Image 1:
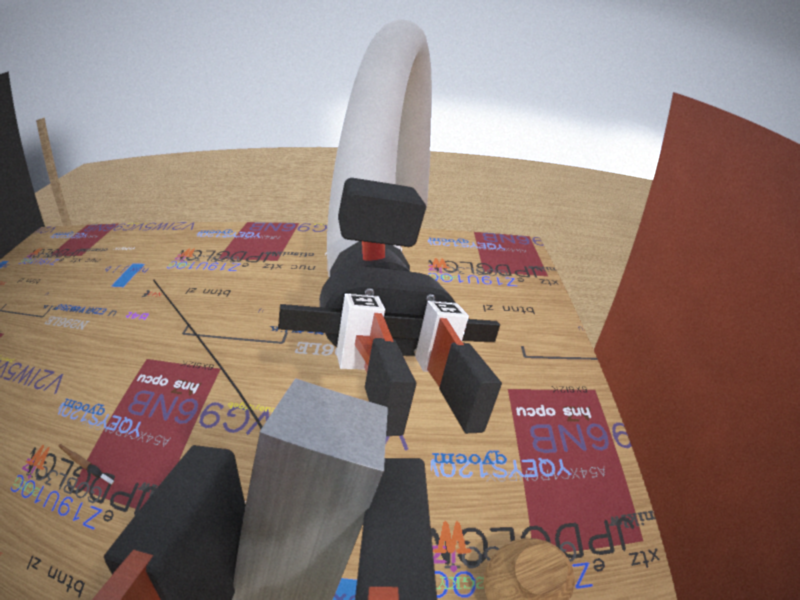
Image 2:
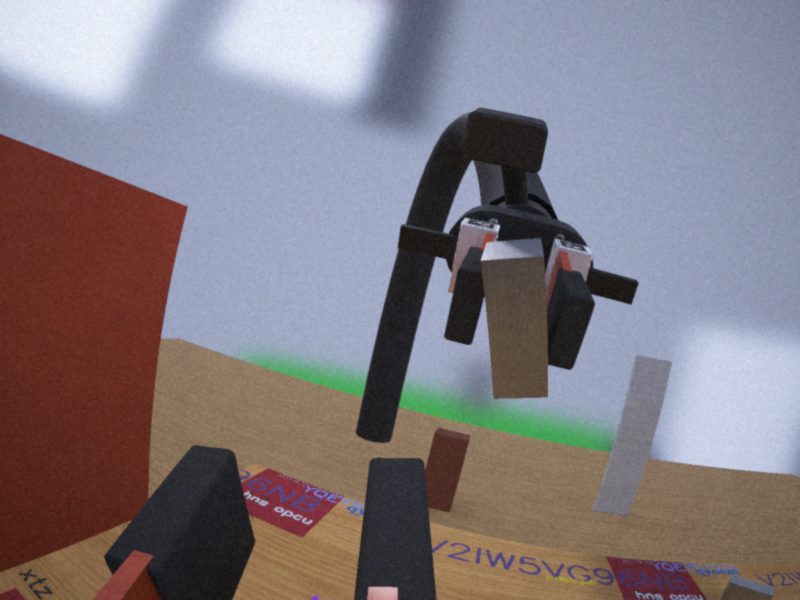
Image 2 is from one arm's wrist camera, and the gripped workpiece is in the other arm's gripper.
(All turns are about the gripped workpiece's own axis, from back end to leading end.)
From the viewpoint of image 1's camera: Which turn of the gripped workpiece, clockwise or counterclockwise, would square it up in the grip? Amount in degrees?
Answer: 18° counterclockwise
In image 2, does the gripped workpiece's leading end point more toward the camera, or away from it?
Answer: toward
